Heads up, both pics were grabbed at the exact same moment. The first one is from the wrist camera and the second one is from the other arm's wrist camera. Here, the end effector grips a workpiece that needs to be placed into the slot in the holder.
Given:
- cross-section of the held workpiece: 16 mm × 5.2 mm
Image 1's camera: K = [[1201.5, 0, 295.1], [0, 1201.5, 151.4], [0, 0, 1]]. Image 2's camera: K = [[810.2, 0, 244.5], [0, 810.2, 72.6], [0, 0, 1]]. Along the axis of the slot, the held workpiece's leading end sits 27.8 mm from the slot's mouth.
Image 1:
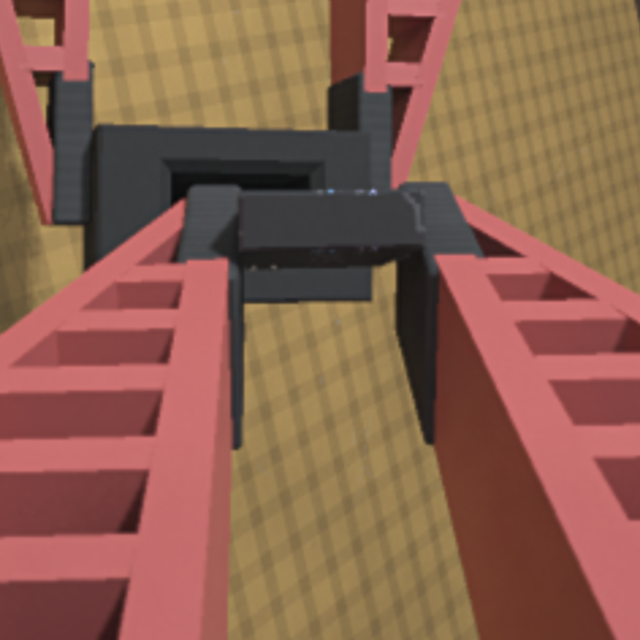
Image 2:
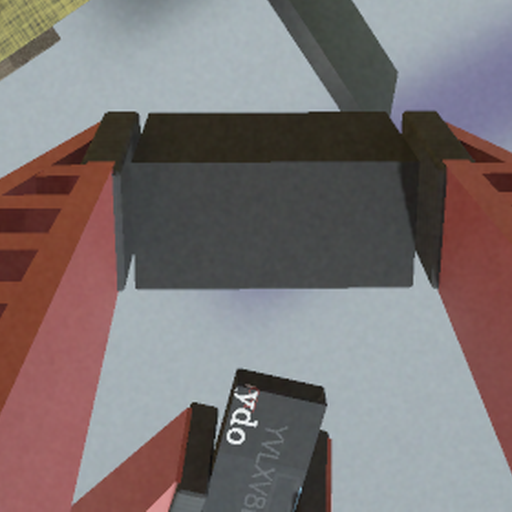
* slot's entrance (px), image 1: (244, 206)
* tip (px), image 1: (312, 246)
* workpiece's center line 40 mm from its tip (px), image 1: (330, 221)
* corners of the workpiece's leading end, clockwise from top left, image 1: (245, 226), (378, 223), (379, 267), (245, 269)
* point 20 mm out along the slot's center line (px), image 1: (280, 194)
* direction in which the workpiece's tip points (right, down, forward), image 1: [-0.03, 0.13, 0.99]
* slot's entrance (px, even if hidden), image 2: (275, 255)
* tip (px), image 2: (282, 384)
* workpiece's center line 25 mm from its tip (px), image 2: (246, 504)
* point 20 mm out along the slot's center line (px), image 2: (274, 368)
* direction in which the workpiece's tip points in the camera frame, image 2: [0.25, -0.95, -0.21]
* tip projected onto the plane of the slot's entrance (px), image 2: (283, 236)
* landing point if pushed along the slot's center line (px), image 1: (256, 256)
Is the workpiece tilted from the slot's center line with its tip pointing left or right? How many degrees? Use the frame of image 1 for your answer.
right, 14 degrees
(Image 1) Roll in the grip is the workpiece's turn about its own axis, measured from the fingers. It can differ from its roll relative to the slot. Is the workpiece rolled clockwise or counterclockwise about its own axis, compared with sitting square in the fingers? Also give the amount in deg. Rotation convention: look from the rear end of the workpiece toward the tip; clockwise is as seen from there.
0 degrees
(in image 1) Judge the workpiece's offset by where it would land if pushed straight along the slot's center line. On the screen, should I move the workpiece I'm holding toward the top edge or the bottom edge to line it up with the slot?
top
